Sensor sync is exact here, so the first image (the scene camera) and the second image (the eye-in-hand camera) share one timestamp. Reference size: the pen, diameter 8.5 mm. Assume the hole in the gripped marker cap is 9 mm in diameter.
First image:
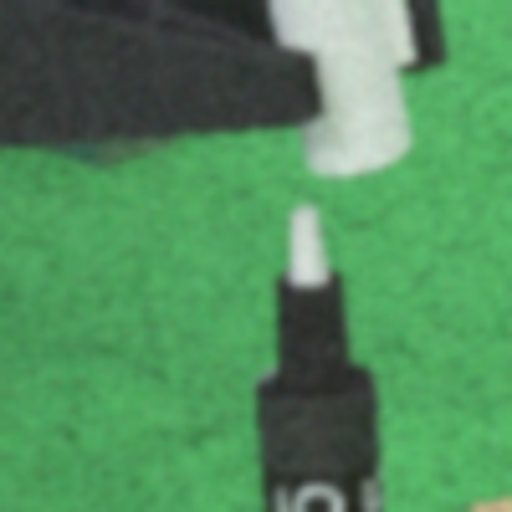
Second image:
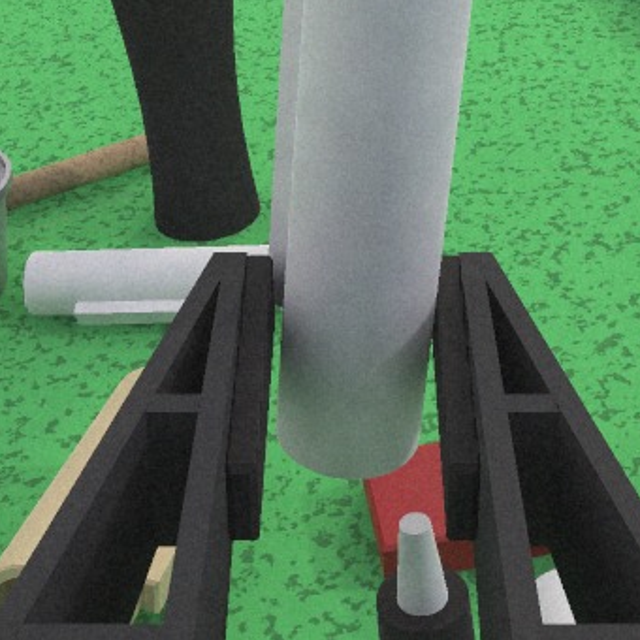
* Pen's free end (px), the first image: (304,211)
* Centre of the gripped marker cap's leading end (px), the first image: (359,154)
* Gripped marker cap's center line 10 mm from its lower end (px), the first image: (340,68)
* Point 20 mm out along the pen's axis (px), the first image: (293,31)
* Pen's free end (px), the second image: (414,523)
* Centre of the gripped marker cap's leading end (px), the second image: (347,432)
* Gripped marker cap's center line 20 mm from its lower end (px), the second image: (366,224)
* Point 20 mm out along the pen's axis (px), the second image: (392,315)
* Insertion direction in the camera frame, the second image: [0.10, 0.90, 0.42]
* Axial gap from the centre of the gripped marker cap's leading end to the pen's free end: 6.2 mm
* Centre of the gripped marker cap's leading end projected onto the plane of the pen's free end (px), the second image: (354,492)
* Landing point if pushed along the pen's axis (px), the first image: (362,208)
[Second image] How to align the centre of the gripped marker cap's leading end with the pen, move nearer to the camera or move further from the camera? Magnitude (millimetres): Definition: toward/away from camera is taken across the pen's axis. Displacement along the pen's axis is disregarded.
Nearer, 4.6 mm
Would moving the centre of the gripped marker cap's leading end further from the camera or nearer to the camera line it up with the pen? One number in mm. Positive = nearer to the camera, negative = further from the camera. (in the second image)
4.6
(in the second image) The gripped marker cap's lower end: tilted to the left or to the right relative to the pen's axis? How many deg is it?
Left, 10 deg
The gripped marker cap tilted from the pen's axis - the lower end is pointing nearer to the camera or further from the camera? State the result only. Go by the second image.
Further
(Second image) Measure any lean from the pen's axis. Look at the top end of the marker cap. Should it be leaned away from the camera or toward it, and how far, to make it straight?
Away from the camera, 2 degrees
